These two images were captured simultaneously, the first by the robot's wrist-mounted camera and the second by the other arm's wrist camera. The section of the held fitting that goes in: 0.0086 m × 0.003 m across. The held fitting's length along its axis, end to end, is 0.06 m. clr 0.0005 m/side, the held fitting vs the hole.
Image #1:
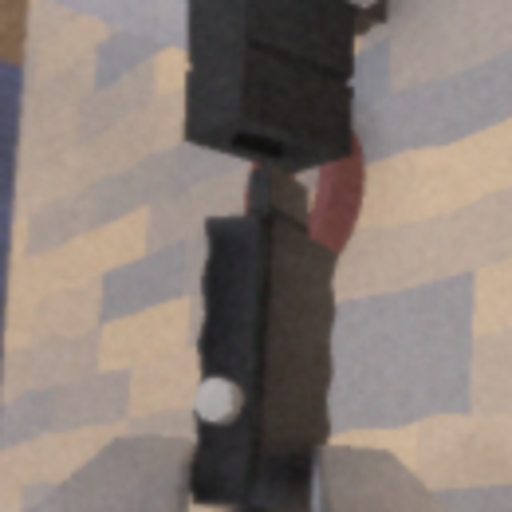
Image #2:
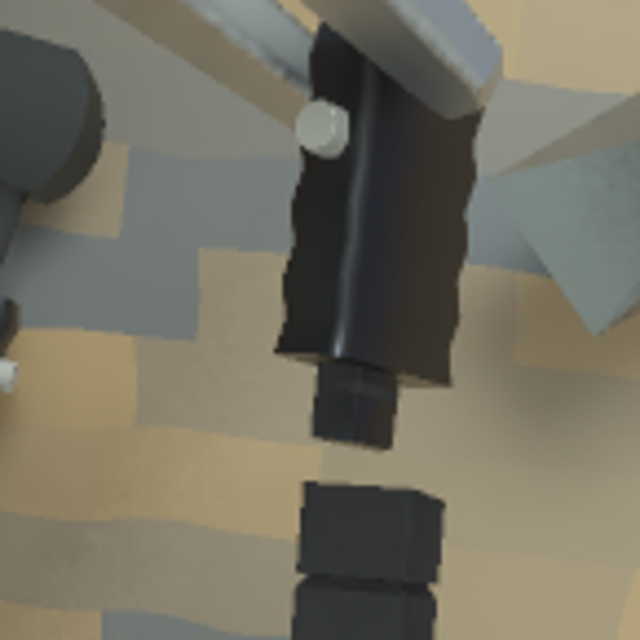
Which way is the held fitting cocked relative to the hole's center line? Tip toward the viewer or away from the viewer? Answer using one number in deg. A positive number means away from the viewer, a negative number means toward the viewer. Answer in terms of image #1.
-1

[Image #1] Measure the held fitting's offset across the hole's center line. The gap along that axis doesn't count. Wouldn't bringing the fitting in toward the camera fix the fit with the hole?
No

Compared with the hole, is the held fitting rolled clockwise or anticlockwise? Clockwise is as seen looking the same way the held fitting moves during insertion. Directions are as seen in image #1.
clockwise

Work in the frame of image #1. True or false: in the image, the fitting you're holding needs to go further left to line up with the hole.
True

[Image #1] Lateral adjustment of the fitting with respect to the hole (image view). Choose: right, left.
Left

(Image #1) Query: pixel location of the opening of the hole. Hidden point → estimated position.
(268,147)

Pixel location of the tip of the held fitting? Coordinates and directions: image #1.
(276,177)

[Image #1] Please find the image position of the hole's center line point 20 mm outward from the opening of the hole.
(263,360)

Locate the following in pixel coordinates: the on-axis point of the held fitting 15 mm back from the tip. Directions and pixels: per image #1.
(268,340)

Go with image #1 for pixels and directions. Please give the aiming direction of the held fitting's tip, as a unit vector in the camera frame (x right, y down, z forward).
[0.05, -0.99, 0.15]

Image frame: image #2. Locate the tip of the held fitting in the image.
(356,445)

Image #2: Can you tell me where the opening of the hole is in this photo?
(377,492)

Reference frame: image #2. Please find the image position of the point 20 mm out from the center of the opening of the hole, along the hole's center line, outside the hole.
(398,230)

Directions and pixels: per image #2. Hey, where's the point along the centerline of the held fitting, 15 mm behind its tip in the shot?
(379,249)

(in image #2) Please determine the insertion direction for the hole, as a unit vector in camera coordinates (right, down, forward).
[-0.08, 1.00, -0.01]

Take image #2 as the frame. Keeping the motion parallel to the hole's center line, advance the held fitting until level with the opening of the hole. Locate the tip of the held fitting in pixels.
(353,490)

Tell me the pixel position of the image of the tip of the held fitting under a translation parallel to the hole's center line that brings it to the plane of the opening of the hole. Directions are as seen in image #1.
(277,142)
